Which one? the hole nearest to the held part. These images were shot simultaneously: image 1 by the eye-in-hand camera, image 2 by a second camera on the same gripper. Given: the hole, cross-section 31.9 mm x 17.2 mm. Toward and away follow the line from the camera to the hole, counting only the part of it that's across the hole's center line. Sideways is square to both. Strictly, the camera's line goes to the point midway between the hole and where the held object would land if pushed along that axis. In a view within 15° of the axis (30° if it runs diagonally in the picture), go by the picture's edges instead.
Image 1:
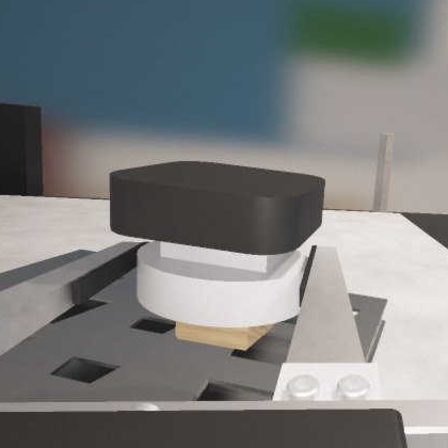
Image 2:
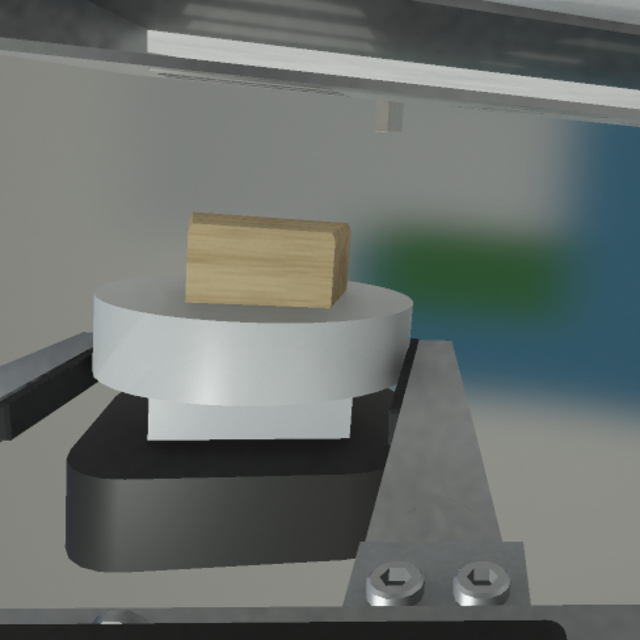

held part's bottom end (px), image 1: [223, 332]
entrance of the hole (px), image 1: [234, 402]
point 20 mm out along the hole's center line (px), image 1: [236, 351]
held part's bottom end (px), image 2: [268, 222]
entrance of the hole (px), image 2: [242, 79]
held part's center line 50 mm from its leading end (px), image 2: [255, 465]
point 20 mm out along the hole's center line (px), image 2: [239, 187]
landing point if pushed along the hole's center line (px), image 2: [273, 82]
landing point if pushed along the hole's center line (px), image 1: [220, 400]
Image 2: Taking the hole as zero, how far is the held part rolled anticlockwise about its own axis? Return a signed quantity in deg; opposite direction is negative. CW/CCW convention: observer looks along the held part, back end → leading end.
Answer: +4
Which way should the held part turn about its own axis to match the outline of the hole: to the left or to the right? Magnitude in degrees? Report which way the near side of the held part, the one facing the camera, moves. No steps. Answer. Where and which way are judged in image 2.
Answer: right, 4 degrees
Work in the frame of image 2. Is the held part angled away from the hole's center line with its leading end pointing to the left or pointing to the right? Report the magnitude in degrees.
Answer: right, 1 degree
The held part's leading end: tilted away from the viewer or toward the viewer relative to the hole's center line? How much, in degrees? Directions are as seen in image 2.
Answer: away, 2 degrees
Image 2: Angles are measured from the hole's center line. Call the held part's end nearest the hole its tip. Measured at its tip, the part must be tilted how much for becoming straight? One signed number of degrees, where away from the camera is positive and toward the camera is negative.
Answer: -2°
